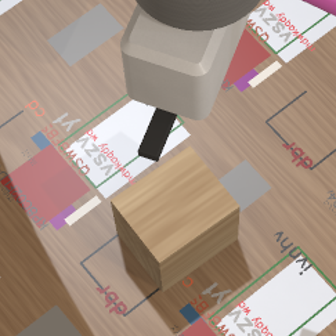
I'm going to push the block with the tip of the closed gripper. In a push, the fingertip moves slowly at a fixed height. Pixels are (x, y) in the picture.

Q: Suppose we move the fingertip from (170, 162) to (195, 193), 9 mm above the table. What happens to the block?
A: It slides, and turns clockwise by about 20° (seen from above).
